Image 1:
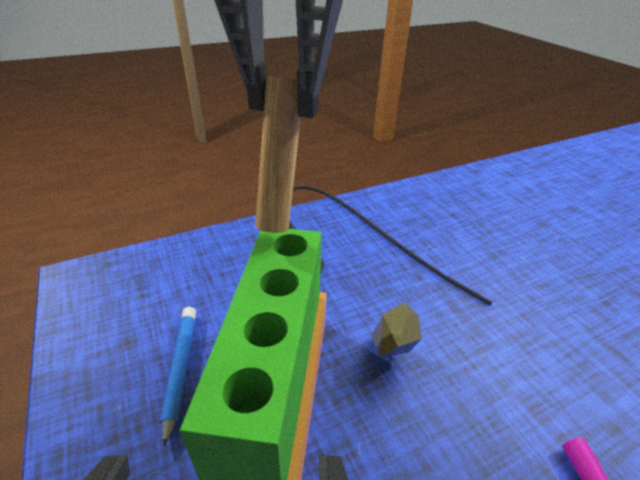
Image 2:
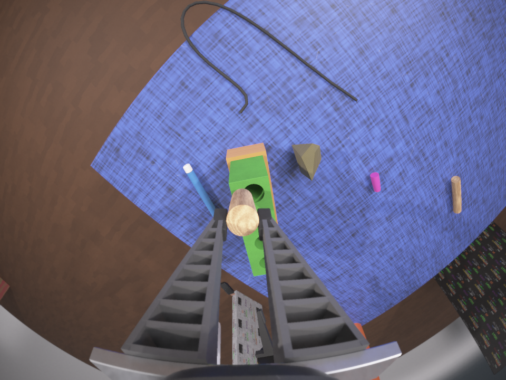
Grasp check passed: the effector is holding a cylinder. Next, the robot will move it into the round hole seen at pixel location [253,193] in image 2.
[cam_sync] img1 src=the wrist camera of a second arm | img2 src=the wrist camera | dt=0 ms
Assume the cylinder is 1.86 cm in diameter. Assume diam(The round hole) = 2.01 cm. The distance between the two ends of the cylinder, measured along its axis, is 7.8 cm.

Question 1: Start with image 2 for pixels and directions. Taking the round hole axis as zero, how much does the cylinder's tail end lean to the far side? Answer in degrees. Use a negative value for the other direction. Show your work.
Tip at (242, 198)
50 mm back along its center line: (242, 210)
If it were straight, that would be at (243, 233)
The difference has a component of 20.2 px to the near side
At about 1.17 px/mm, that's 20.2 / 1.17 = 17.3 mm
Its tail end leans asin(17.3 / 50) = 20° that way, so its tip points to the far side
=> -20
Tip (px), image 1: (271, 227)
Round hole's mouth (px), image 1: (290, 244)
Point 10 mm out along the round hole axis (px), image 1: (290, 230)
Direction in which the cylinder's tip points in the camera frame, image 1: [-0.13, 0.94, 0.33]
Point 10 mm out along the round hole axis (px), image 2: (254, 198)
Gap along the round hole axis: 9.6 mm
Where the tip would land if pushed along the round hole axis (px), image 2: (241, 193)
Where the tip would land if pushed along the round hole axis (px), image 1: (272, 240)
